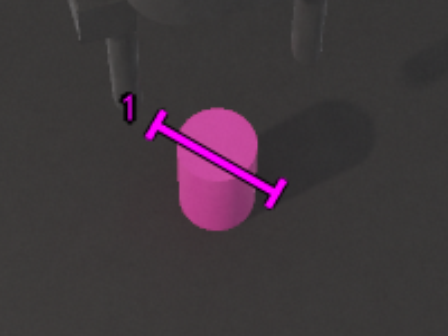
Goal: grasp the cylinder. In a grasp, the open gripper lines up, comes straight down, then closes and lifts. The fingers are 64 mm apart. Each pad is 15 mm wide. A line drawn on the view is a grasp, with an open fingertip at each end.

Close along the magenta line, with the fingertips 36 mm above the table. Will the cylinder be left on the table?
No.
